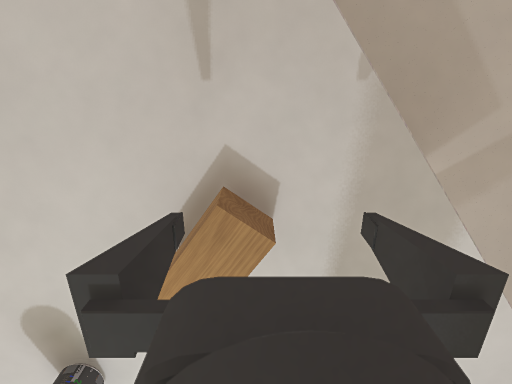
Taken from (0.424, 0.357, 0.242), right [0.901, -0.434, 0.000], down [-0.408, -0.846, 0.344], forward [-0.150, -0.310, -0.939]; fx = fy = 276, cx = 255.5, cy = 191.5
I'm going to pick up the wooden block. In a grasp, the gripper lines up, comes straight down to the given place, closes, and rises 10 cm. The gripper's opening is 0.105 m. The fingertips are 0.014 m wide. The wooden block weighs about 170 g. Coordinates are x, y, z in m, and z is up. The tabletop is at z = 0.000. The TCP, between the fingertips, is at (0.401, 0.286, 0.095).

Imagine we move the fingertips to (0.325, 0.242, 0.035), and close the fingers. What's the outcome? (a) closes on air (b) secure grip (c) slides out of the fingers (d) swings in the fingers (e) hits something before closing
b

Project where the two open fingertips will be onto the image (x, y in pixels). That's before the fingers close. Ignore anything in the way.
(152, 266) and (270, 266)

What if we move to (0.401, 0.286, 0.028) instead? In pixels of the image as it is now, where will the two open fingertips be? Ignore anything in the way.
(204, 186) and (332, 186)

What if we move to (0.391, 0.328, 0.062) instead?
(150, 155) and (309, 155)

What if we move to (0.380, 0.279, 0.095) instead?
(160, 246) and (332, 246)

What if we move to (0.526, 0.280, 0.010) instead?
(344, 122) and (472, 122)
